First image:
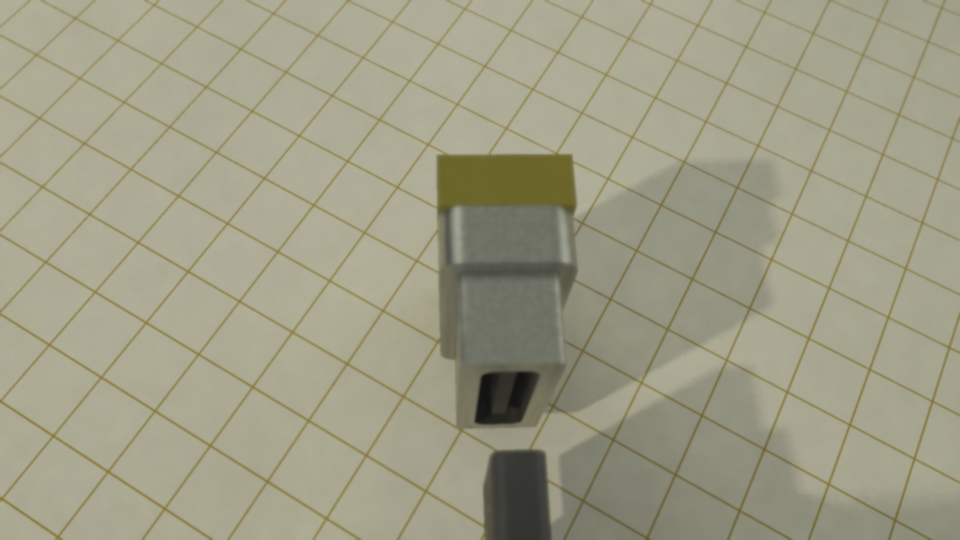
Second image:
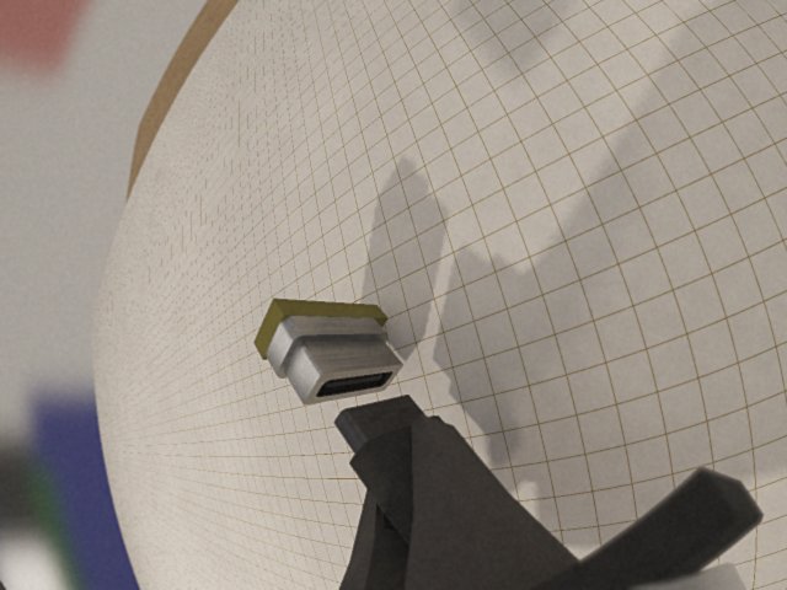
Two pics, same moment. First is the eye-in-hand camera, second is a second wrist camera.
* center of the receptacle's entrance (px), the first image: [503, 400]
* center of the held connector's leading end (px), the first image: [510, 469]
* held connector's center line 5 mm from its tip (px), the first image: [513, 516]
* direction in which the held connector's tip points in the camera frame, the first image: [-0.03, -0.91, 0.41]
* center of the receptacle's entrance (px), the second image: [357, 383]
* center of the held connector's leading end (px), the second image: [373, 407]
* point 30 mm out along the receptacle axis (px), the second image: [431, 480]
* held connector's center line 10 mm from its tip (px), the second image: [398, 440]
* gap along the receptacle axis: 8.1 mm
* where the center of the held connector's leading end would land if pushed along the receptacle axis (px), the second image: [355, 383]
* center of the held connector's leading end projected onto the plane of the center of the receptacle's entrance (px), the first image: [507, 398]

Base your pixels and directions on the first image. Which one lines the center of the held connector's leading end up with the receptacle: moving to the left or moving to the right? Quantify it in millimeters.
left, 0.5 mm

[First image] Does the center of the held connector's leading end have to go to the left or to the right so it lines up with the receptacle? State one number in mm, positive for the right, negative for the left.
-0.5

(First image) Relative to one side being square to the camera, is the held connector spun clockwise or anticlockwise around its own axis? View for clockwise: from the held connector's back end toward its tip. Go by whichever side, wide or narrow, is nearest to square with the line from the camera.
clockwise

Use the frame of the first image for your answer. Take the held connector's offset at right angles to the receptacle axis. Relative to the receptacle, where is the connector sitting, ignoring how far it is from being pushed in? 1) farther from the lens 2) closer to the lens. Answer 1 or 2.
2

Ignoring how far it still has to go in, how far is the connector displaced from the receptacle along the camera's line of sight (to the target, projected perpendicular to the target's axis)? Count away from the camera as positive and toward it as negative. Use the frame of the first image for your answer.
-0.8 mm

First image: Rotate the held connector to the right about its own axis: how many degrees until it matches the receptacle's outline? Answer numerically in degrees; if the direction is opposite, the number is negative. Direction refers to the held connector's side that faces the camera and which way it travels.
1

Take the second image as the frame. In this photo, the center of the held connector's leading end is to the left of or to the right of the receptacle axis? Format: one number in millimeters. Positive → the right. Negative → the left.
-0.3

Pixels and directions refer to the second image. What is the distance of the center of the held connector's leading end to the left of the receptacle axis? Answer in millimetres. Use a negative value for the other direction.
0.3
